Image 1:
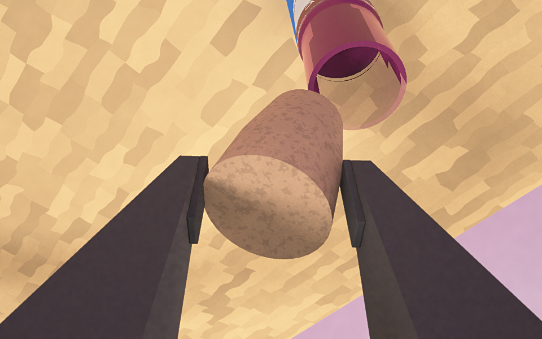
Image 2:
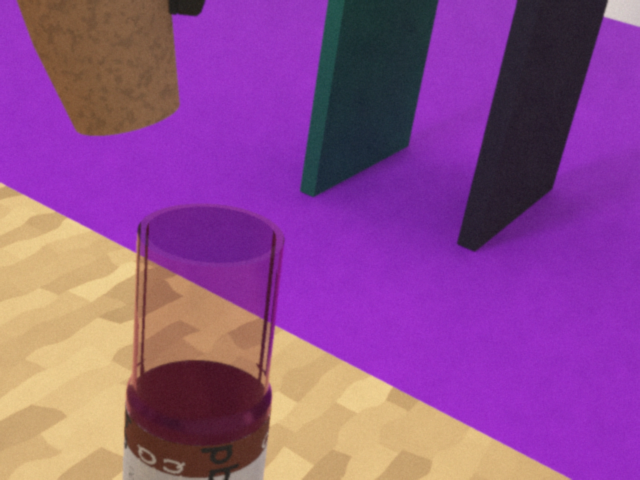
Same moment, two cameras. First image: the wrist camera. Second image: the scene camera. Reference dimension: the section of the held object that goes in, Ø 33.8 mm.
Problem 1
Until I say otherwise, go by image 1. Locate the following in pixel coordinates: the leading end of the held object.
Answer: (303, 124)
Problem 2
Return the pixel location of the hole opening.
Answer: (357, 88)
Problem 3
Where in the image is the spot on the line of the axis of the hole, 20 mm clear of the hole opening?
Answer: (365, 113)
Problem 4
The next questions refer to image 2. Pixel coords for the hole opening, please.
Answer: (211, 233)
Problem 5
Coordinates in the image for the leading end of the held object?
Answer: (127, 115)
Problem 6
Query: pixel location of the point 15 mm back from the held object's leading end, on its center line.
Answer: (111, 57)
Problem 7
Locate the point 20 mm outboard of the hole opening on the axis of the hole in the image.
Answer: (216, 163)
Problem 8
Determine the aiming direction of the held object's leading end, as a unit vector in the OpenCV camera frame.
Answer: [0.17, 0.88, 0.45]
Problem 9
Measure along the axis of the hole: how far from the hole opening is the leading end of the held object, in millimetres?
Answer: 31 mm
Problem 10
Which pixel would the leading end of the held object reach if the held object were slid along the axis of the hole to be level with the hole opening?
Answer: (124, 225)
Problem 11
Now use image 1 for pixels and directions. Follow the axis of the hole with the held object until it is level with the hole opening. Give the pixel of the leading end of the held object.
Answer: (299, 85)
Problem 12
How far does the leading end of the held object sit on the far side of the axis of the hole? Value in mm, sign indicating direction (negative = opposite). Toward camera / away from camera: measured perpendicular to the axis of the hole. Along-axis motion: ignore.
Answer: -8
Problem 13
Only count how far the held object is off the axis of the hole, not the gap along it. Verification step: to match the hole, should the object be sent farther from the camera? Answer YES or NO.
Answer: YES
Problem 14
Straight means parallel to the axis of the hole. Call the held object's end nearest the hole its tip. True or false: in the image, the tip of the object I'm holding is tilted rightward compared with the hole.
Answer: True
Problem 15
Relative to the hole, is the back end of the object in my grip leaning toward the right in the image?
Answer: No
